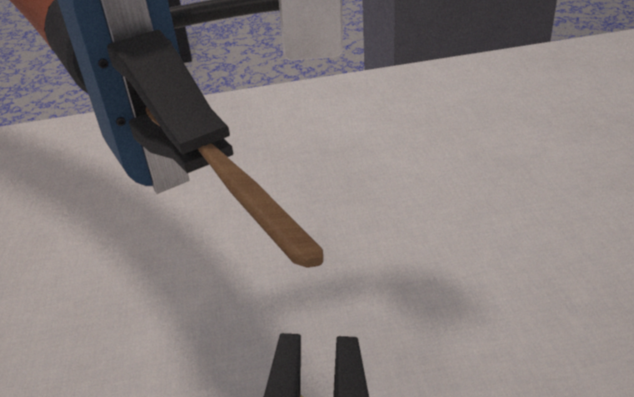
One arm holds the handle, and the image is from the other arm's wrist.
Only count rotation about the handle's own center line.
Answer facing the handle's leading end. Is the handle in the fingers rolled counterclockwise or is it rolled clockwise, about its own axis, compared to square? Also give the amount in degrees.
Clockwise, 22°

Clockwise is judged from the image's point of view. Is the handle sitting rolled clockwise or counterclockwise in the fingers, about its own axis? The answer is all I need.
Clockwise
